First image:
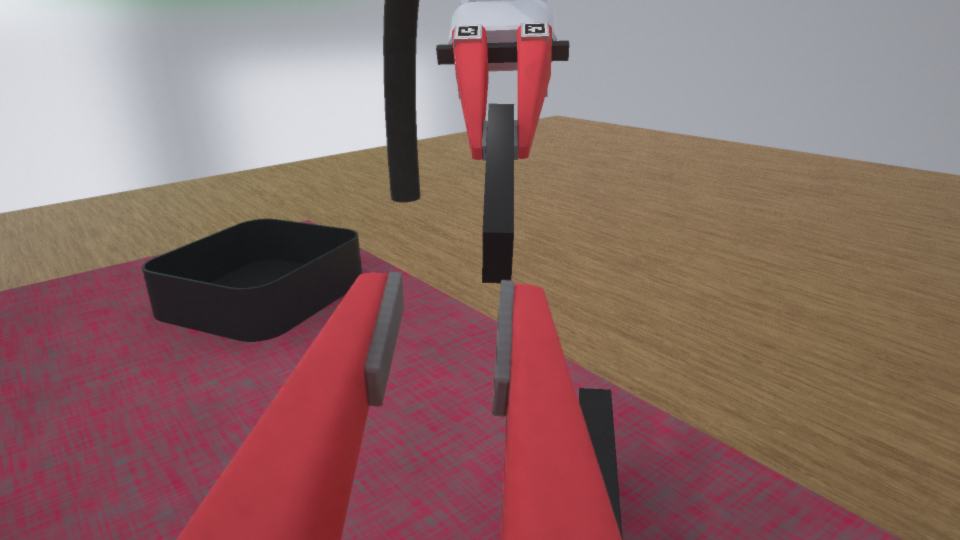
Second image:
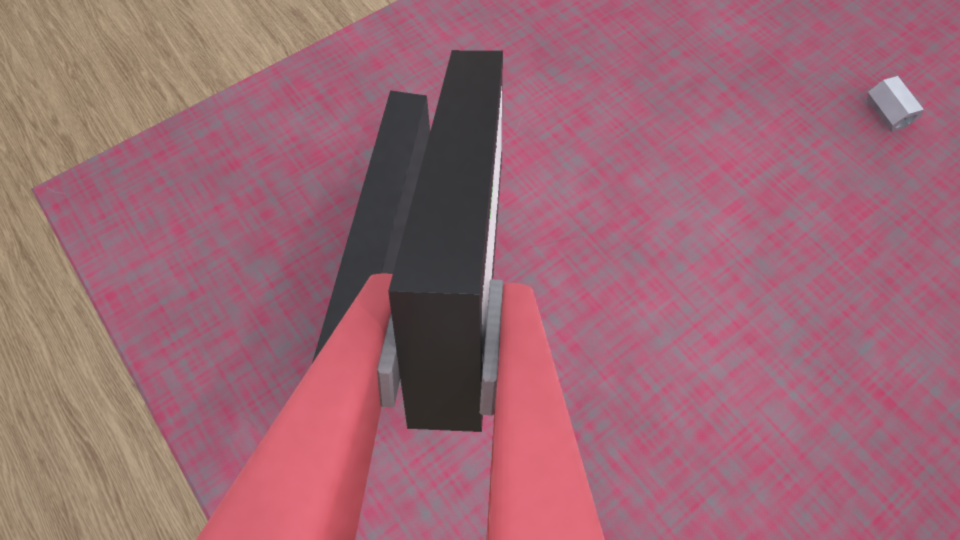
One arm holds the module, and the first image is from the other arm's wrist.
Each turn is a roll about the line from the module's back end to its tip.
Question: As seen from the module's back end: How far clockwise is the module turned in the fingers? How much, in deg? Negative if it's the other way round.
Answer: -3.2
